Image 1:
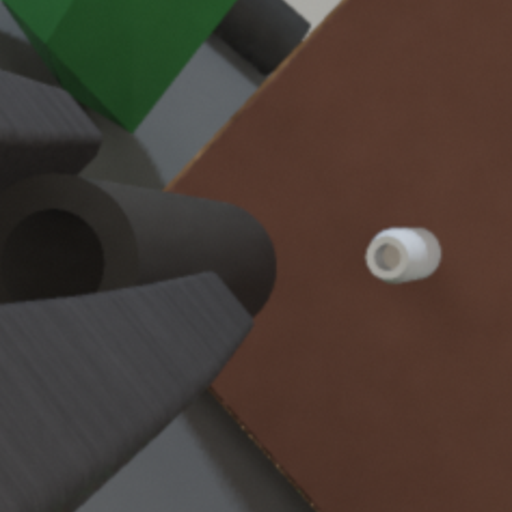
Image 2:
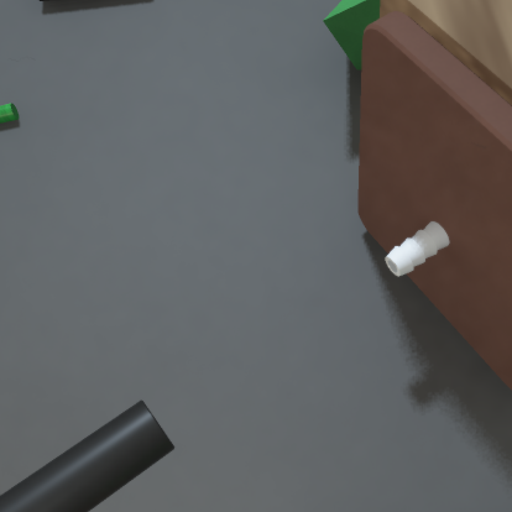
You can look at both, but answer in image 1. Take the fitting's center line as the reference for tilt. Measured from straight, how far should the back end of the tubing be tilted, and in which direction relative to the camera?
7°, away from the camera
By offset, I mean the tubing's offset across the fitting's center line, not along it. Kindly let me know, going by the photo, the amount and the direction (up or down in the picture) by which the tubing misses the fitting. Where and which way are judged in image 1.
Up, 2 mm
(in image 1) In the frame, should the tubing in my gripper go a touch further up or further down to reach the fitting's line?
down
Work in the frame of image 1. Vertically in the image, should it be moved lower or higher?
Lower
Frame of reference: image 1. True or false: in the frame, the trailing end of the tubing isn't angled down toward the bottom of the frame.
True
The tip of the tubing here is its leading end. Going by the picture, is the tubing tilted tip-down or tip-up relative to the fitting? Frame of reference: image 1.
tip-down
